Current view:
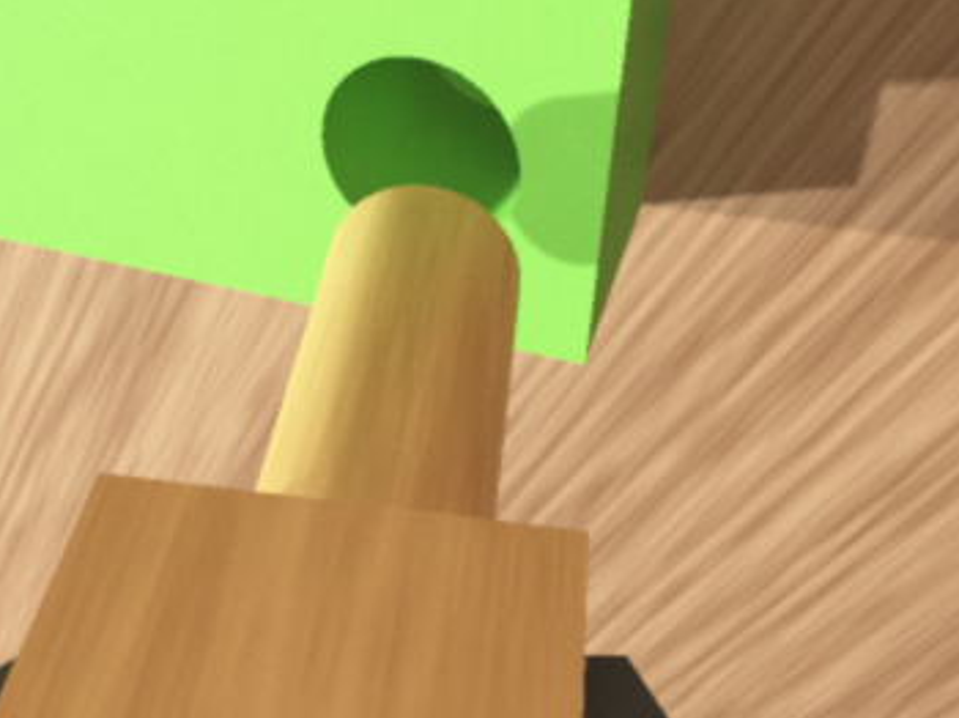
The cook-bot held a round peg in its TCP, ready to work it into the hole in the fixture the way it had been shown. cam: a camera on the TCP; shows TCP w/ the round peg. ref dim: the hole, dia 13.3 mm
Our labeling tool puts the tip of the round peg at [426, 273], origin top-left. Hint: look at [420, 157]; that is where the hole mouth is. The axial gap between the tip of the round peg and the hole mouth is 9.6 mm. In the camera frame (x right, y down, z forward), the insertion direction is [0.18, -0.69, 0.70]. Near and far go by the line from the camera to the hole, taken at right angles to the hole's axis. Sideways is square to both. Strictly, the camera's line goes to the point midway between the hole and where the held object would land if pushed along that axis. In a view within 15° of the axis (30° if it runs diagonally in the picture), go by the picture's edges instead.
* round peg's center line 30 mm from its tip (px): [353, 625]
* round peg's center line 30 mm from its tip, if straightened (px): [237, 616]
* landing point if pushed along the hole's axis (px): [468, 197]
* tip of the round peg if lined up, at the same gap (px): [373, 231]
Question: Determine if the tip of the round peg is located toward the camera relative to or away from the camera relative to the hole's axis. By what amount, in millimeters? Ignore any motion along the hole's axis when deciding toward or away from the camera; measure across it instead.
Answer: away, 0.5 mm
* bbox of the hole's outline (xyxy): [321, 56, 519, 249]
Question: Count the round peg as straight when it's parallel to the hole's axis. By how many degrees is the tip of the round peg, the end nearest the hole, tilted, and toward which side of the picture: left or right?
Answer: 9° to the left
